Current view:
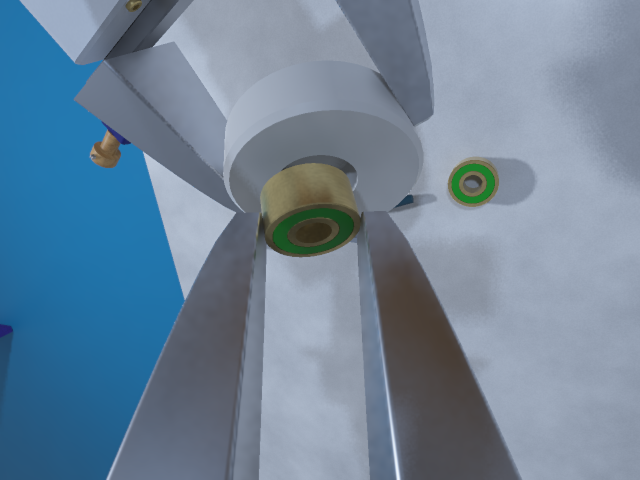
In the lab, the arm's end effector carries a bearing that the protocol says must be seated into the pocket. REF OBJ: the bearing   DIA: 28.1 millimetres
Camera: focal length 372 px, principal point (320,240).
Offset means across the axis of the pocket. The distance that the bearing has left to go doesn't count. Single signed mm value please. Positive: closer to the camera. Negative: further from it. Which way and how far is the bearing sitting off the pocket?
10.0
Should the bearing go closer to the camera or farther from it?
Farther
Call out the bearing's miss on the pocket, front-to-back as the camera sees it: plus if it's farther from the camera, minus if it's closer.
-10.0 mm
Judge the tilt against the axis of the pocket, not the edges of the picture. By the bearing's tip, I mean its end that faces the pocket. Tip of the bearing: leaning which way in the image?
Left
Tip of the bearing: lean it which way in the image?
Right
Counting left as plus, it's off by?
3.9 mm
